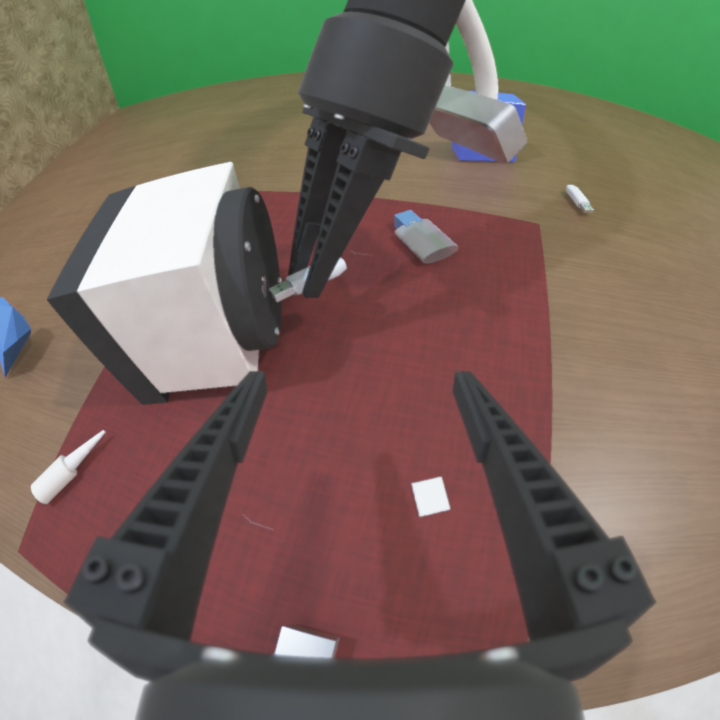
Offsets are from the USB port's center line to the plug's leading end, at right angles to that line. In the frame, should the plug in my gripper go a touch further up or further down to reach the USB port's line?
up
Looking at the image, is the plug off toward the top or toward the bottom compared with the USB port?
It's off toward the bottom of the image.
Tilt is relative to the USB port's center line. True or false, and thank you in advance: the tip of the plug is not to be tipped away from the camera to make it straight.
False
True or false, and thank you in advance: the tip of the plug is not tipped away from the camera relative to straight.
True
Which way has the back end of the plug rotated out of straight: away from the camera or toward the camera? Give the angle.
Away from the camera, 19°
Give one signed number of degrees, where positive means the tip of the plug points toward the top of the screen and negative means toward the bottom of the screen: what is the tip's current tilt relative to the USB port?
-18
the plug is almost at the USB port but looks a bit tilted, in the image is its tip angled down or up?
its tip is angled down.
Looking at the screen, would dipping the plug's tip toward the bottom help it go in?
No
